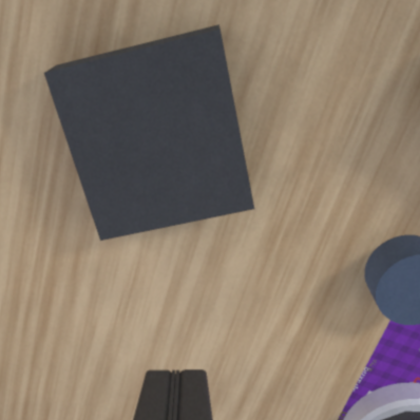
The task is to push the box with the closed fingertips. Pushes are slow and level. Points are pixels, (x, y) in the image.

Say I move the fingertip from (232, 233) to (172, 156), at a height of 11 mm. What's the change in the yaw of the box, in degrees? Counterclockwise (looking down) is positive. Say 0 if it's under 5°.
0
